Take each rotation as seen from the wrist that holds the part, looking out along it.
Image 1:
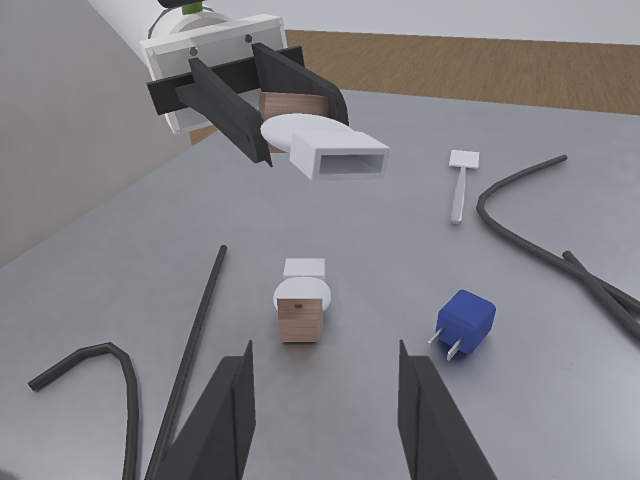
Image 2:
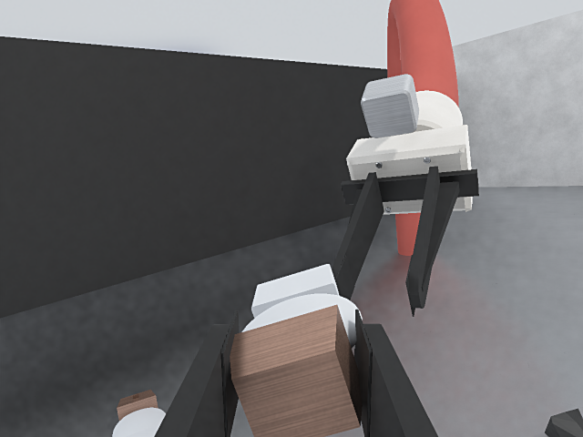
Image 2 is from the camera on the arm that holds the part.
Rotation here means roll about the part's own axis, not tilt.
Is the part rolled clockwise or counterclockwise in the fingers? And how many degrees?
counterclockwise, 17 degrees
